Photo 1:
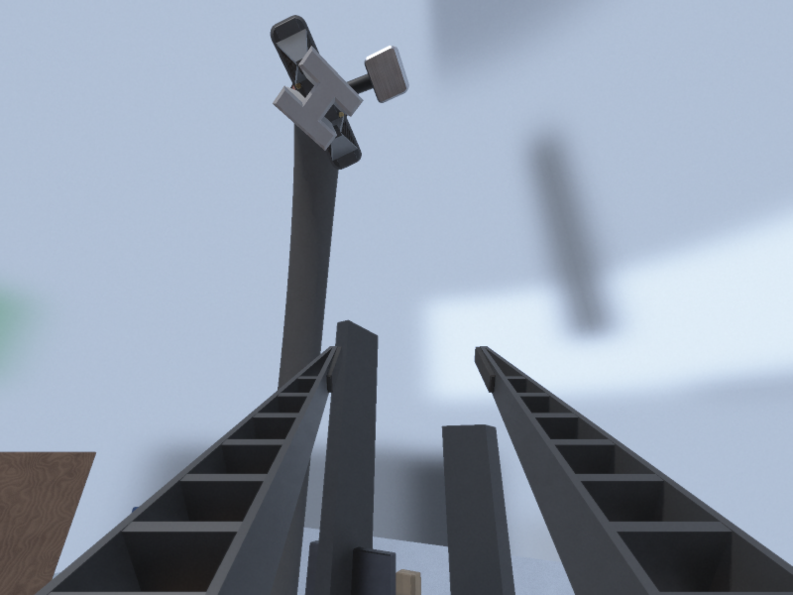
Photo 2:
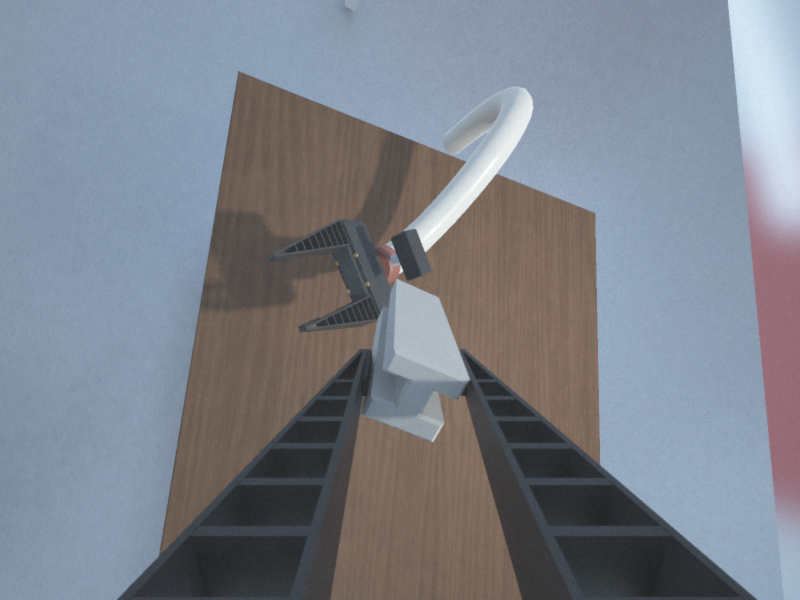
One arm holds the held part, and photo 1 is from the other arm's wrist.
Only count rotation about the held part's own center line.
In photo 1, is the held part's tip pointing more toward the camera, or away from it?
toward
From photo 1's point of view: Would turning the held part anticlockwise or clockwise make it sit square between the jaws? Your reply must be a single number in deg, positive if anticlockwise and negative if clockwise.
-25
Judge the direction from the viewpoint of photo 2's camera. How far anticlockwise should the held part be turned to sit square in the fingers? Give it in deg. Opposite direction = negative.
+25
